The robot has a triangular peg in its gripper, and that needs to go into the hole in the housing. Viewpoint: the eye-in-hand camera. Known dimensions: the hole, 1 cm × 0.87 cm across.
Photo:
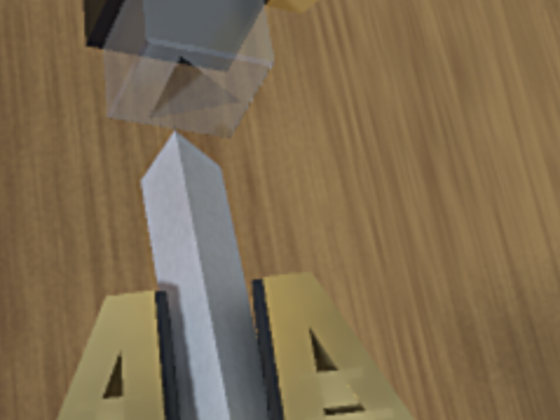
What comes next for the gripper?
Swing the triangular peg's tail end 4 degrees left, pivoting on its tip. Twist it 5 degrees counterclockwise, as seen from its tail end. Shift the triangular peg 1.9 mm right and 2.6 mm to the near side. Then push it straight in.

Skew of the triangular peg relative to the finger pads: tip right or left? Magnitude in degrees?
left, 4 degrees

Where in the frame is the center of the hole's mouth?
(190, 92)

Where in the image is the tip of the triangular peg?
(178, 158)

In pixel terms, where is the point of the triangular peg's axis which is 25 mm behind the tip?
(220, 380)

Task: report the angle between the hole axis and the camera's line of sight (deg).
49 degrees

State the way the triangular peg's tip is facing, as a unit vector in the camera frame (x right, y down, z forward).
[-0.16, -0.68, 0.72]

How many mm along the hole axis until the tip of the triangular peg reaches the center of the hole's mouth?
6.4 mm

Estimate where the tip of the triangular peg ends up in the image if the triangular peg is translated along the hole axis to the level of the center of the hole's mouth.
(173, 110)
